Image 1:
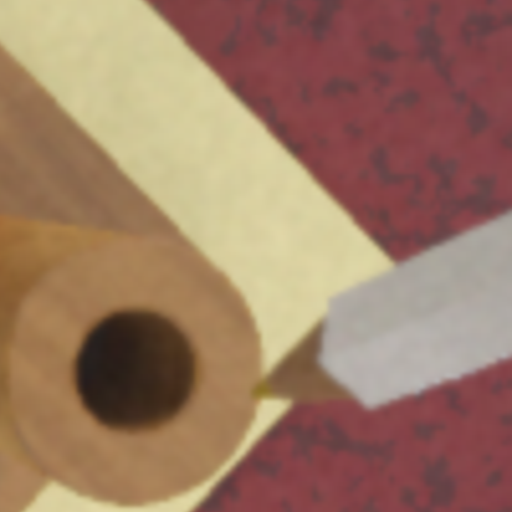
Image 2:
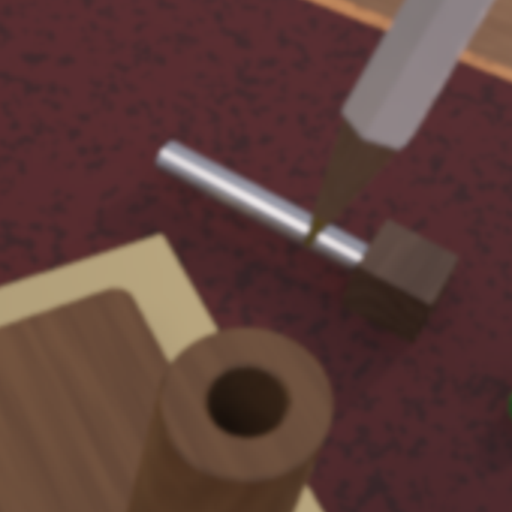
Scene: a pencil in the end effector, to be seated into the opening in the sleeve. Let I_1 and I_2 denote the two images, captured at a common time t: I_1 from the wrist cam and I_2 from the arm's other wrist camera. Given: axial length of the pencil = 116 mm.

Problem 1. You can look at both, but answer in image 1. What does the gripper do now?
Swing the pencil's tail end 9 degrees left and 15 degrees down in the image, pivoting on its leading end. Move the pencil 0.8 mm left and 1.0 mm down in the image. Then push it straight in.
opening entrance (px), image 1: [136, 371]
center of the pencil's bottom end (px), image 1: [256, 393]
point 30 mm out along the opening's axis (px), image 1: [243, 407]
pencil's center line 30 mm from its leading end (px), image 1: [471, 303]
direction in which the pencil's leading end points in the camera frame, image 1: [-0.43, 0.27, 0.86]
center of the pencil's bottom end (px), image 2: [307, 243]
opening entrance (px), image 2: [247, 399]
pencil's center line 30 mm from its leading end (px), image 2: [430, 33]
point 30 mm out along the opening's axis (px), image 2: [296, 252]
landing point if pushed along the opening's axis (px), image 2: [256, 394]
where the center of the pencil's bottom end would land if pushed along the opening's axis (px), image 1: [145, 359]
